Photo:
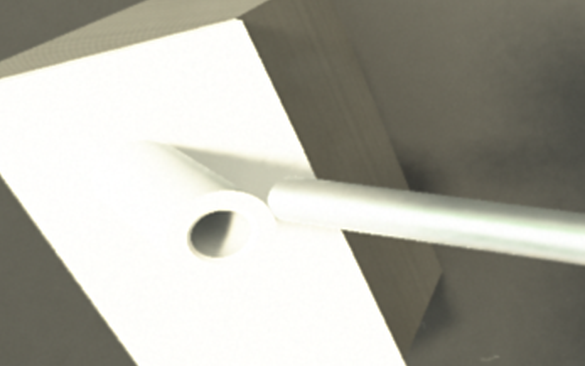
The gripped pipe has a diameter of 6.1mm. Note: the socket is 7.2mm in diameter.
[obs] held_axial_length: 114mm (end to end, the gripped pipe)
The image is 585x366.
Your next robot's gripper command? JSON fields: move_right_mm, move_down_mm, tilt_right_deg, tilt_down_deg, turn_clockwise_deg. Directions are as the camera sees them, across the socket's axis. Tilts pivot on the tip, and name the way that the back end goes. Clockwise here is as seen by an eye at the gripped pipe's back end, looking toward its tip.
{"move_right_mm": -5.9, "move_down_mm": 6.7, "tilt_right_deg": -20, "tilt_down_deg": 0, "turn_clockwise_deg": 0}

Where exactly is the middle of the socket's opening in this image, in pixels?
[223, 235]

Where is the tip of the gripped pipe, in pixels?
[290, 198]

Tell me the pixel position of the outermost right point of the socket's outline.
[252, 226]

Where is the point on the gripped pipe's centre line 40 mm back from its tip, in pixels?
[546, 233]

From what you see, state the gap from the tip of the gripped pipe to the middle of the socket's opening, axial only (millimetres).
11.6 mm

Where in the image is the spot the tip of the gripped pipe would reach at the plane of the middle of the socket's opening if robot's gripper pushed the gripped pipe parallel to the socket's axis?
[256, 179]

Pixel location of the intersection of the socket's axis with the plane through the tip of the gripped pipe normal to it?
[255, 258]
